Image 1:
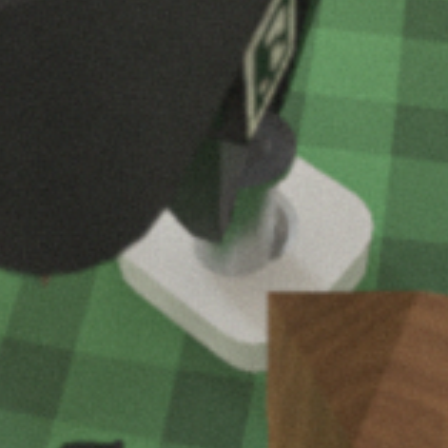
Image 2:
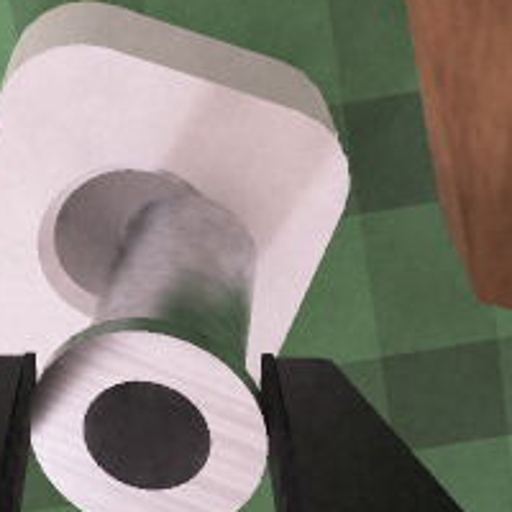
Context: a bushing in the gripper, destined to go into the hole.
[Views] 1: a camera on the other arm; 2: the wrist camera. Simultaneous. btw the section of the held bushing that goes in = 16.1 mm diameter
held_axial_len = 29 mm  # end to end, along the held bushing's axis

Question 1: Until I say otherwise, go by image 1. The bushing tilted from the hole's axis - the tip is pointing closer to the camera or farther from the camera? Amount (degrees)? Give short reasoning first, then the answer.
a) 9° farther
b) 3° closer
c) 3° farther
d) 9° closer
Tip at [232, 245]
10 mm back along its center line: [234, 213]
If it were straight, that would be at [230, 219]
The difference has a component of 6.4 px farther from the camera
At about 4.37 px/mm, that's 6.4 / 4.37 = 1.5 mm
Its back end leans asin(1.5 / 10) = 9° that way, so its tip points closer to the camera
Answer: d

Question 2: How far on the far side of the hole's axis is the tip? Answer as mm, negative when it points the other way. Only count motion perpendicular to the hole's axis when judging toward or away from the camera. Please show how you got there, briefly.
Image 1: tip at [232, 245], hole at [246, 224]
Image 2: tip at [187, 256], hole at [129, 245]
Let g be the gap along the axis, d the offset away from image 1's camera, and s the offset to the right in image 1
s ≈ -3.0 mm
In image 1 it looks -4.3 mm out along the axis: 0.52 g + 0.85 d + 0.01 s = -4.3
In image 2 it looks 6.8 mm across the axis (right is positive): -0.9 d - 0.43 s = 6.8
Solving: g = 1.8 mm, d = -6.1 mm
Answer: -6.1

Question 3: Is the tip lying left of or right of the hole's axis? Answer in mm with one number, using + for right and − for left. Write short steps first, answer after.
Tip at [232, 245], hole at [246, 224]
Gap along the axis ≈ 1.8 mm
Pushed straight in, it lands at [233, 250]
Its miss has a component of 14.9 px left
Scale that way ≈ 4.88 px/mm
Offset = 14.9 / 4.88 = 3.1 mm
Answer: -3.1
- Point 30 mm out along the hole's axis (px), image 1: [242, 137]
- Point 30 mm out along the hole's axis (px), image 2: [123, 428]
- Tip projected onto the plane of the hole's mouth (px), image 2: [187, 248]

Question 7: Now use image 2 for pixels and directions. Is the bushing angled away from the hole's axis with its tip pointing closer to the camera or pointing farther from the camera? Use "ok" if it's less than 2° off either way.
ok

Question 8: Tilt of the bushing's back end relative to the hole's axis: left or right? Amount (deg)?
9° left

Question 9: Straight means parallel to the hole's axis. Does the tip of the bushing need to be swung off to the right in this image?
No.

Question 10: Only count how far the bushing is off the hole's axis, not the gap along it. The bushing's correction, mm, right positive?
-6.8 mm

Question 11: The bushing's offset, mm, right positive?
6.8 mm
